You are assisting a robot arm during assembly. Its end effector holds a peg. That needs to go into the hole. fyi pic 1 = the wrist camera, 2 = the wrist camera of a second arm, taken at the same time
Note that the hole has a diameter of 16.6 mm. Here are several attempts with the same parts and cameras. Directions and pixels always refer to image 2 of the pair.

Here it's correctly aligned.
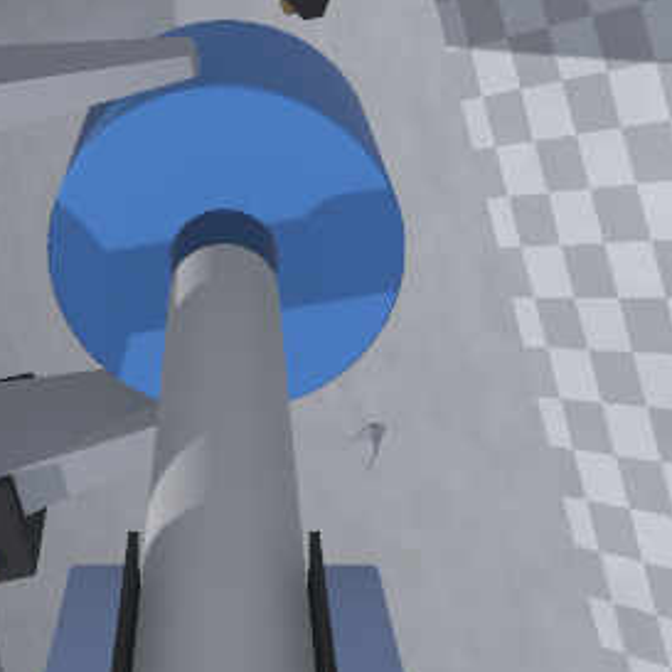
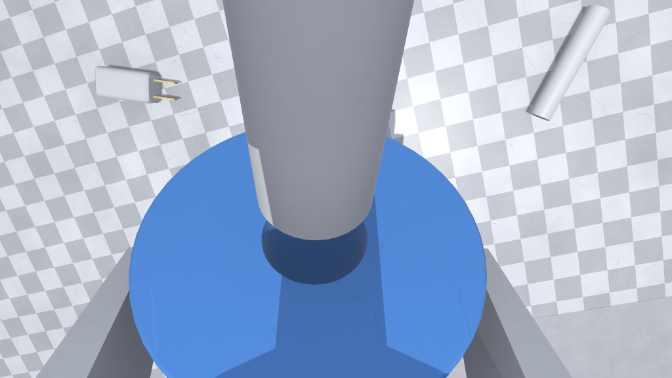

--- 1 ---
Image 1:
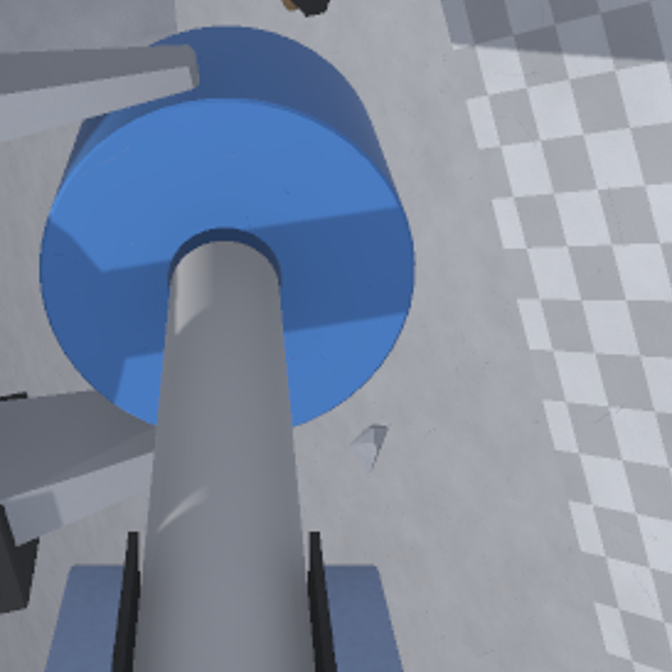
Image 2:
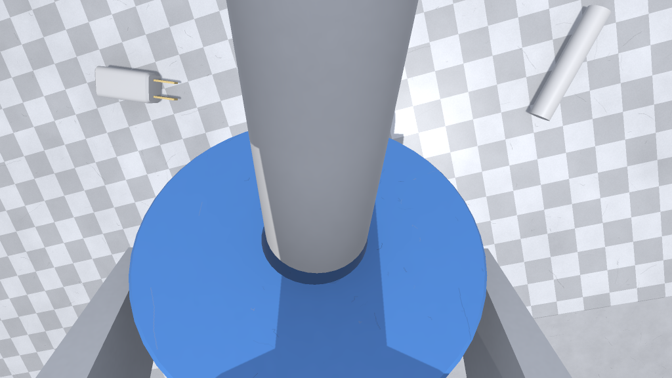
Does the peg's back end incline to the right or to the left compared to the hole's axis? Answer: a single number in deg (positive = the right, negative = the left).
0

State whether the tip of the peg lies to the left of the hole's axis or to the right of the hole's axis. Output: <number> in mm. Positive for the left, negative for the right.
-0.3

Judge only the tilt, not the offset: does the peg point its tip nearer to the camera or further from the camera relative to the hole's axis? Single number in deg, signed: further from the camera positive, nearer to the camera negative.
0
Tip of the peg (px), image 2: (317, 226)
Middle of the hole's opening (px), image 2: (314, 235)
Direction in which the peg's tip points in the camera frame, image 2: [-0.05, 0.62, 0.78]
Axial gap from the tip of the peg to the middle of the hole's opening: 2.7 mm

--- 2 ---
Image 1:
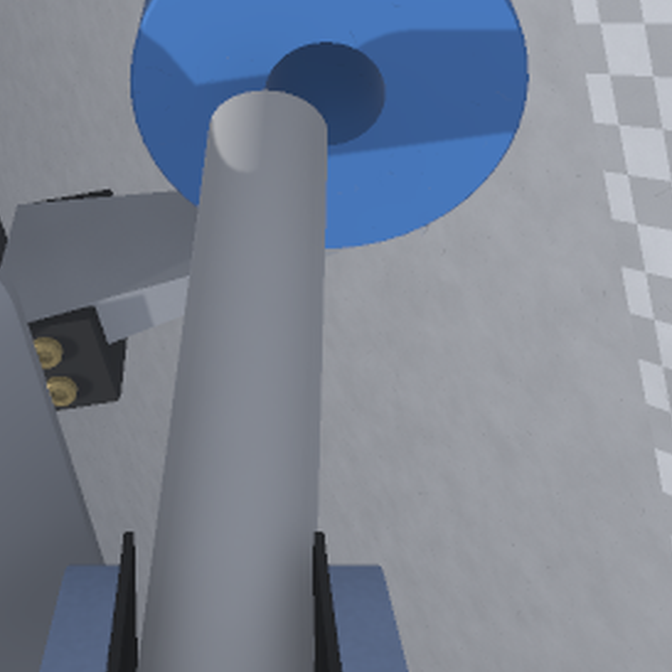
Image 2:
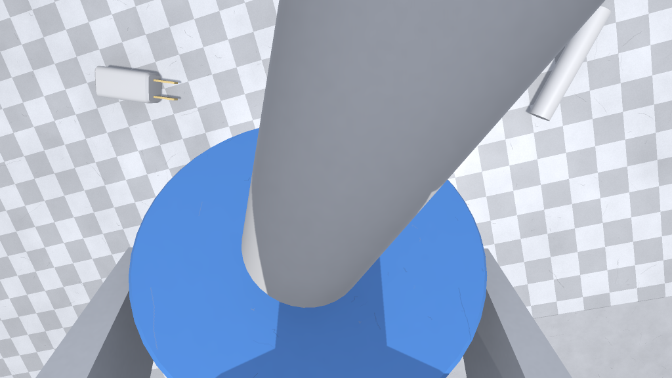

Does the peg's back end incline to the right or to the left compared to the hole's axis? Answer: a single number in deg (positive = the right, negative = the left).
+12

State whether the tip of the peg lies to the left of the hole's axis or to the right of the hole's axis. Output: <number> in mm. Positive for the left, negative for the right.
+1.4

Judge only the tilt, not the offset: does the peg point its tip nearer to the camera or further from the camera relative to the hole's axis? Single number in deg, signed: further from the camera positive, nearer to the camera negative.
+5
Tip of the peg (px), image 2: (305, 245)
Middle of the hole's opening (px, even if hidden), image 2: (314, 235)
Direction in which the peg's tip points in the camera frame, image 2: [-0.27, 0.53, 0.80]
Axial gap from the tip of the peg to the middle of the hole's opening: 9.5 mm

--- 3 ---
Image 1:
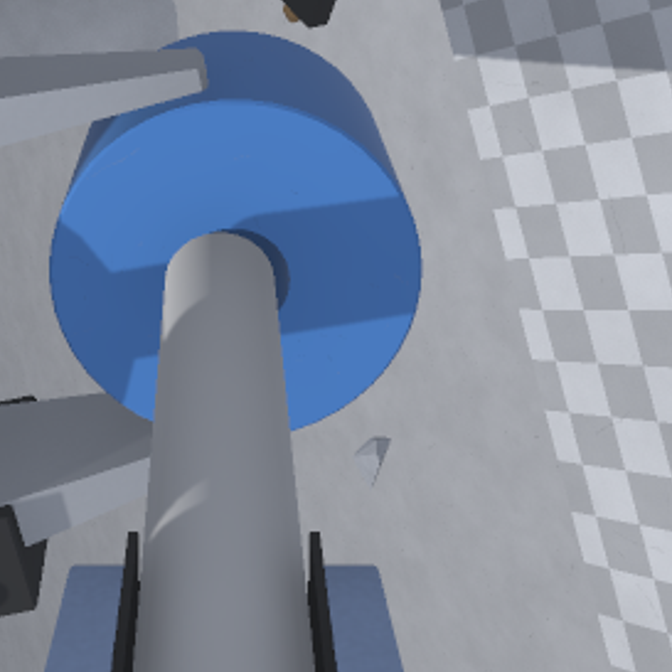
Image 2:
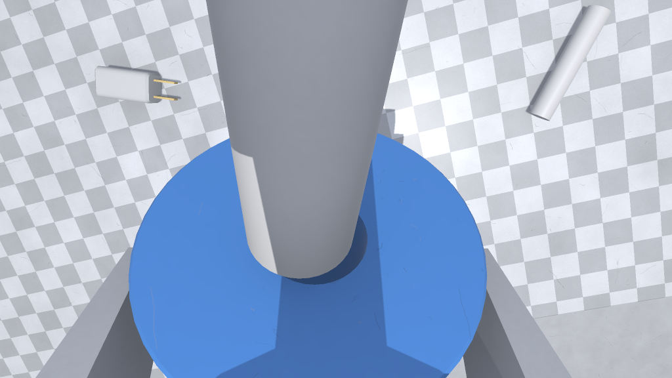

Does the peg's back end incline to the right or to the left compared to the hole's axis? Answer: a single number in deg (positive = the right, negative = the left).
+2

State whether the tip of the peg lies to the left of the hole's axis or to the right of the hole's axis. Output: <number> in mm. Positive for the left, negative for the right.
+2.1

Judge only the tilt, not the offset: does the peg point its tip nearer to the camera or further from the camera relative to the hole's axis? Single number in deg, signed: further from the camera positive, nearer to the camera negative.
0
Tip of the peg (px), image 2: (300, 229)
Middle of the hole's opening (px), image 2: (314, 235)
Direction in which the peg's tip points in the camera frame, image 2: [-0.09, 0.62, 0.78]
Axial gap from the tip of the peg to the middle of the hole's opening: 3.9 mm

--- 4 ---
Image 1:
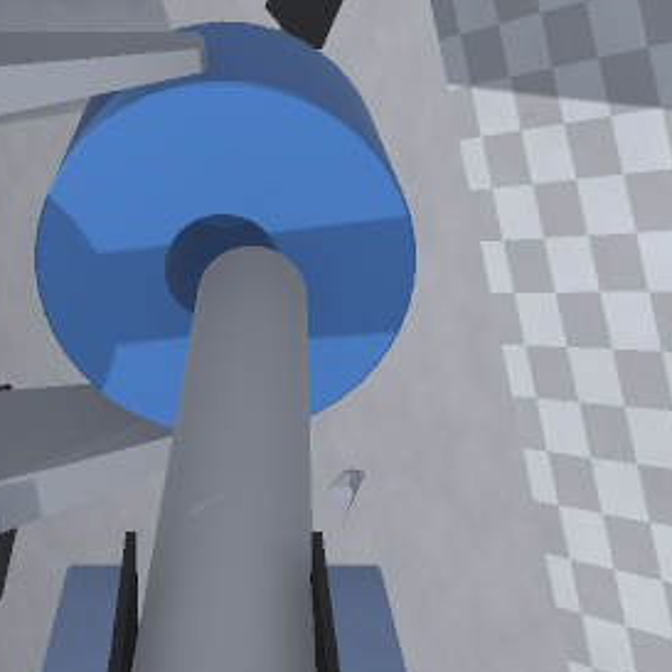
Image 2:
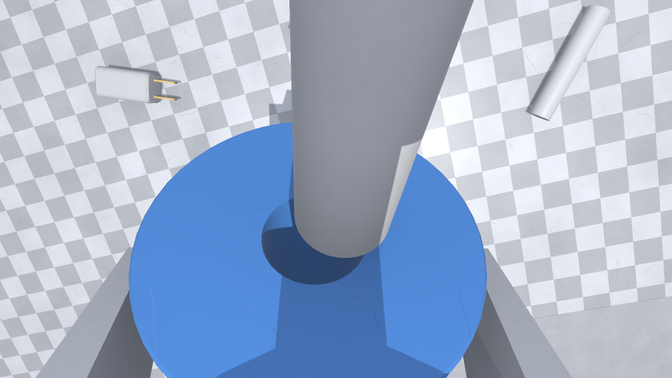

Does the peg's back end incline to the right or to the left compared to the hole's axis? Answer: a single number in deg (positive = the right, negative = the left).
+2

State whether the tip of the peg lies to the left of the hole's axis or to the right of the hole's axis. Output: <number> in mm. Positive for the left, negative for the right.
-4.2

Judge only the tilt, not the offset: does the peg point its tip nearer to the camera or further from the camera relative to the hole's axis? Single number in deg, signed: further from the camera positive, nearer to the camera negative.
+3
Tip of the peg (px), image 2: (342, 214)
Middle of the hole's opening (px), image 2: (314, 235)
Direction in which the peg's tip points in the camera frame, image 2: [-0.08, 0.58, 0.81]
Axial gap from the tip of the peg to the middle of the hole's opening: 0.8 mm
